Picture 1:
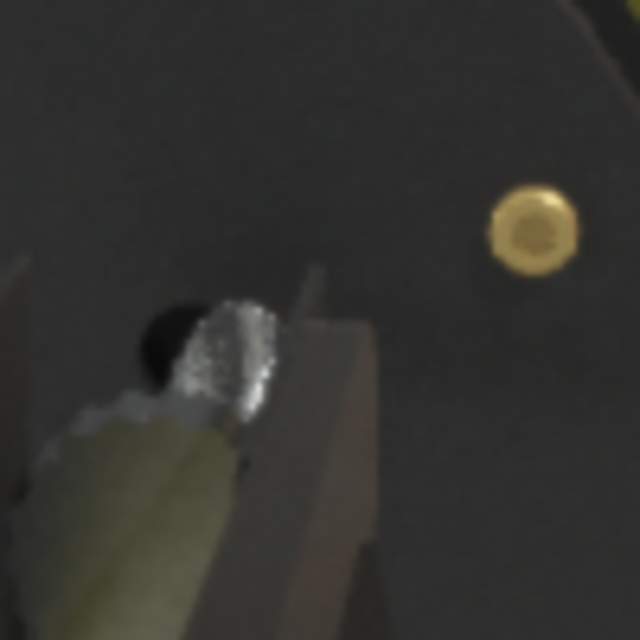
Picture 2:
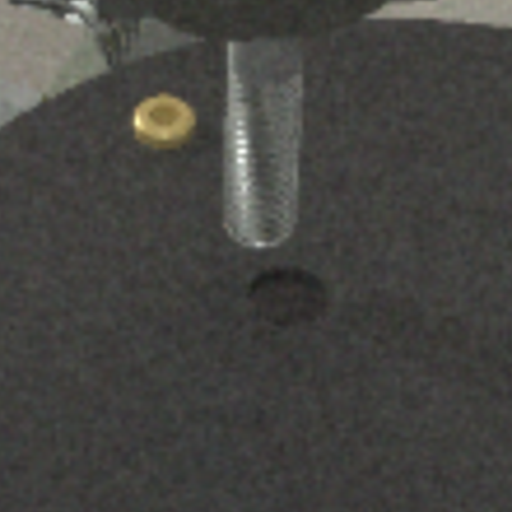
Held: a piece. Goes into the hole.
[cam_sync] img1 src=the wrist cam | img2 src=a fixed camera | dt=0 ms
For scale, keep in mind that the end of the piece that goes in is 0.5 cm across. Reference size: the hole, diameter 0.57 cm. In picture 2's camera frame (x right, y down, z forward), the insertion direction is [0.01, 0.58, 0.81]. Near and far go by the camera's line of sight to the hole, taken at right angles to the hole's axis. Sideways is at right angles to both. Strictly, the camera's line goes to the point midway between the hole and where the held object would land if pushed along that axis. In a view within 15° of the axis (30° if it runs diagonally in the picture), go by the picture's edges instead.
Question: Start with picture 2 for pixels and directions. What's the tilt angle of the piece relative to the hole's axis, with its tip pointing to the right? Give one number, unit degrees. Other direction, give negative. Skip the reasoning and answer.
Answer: +2

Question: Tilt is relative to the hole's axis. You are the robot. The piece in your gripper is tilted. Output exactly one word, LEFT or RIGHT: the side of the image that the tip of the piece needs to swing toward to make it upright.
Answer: LEFT

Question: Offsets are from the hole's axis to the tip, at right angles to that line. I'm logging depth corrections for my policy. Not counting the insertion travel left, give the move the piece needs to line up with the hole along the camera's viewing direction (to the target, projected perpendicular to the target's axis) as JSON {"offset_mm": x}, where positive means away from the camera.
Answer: {"offset_mm": -2.5}

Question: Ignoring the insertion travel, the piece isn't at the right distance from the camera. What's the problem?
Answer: It's too far from the camera.

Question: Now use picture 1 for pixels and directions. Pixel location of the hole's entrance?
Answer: [194, 357]

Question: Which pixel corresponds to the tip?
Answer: [240, 348]

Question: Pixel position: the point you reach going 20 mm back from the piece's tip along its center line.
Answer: [184, 475]

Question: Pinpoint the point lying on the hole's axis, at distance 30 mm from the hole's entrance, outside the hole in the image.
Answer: [103, 582]

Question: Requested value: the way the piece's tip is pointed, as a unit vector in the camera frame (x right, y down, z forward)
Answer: [-0.01, -0.12, 0.99]

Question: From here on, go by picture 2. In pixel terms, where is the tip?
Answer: [259, 224]

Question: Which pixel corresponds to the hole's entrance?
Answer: [288, 296]

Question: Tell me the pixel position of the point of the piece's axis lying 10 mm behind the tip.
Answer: [263, 121]

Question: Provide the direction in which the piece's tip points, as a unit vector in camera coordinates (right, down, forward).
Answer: [0.05, 0.58, 0.82]

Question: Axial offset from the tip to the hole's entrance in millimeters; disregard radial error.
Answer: 4.4 mm

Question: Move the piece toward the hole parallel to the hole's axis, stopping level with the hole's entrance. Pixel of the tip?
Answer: [256, 267]

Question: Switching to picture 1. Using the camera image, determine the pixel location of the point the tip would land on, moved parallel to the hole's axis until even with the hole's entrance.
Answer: [250, 321]
